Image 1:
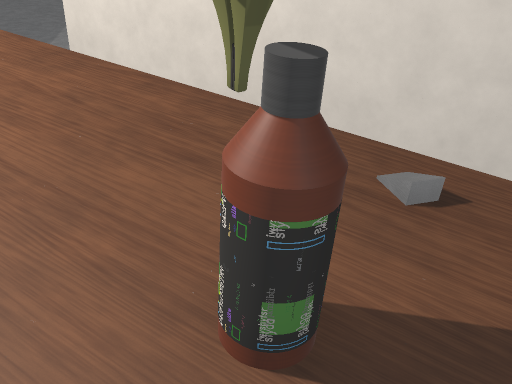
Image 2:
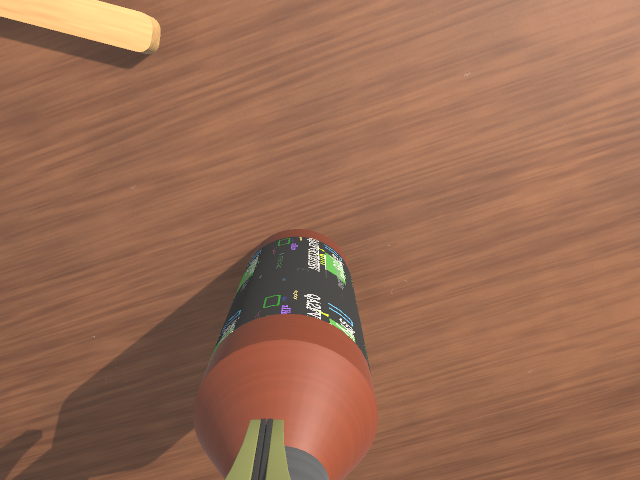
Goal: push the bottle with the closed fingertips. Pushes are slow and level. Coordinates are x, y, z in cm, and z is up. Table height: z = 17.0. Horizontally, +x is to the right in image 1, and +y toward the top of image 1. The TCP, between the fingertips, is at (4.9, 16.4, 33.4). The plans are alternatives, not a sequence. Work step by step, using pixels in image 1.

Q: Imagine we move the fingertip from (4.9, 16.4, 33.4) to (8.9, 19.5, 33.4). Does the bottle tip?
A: Center of mass: (276, 238)
Path: (236, 89) to (322, 72)
The push is 16.4 cm up, and the edge of the base is 3.1 cm past the center of mass.
Tipping takes table friction over about 0.2, and most tables have more.
Answer: Yes

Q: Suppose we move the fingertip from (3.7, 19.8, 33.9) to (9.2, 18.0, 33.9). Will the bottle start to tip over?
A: Center of mass: (276, 238)
Path: (213, 54) to (334, 73)
The push is 16.9 cm up, and the edge of the base is 3.1 cm past the center of mass.
Tipping takes table friction over about 0.2, and most tables have more.
Answer: Yes.
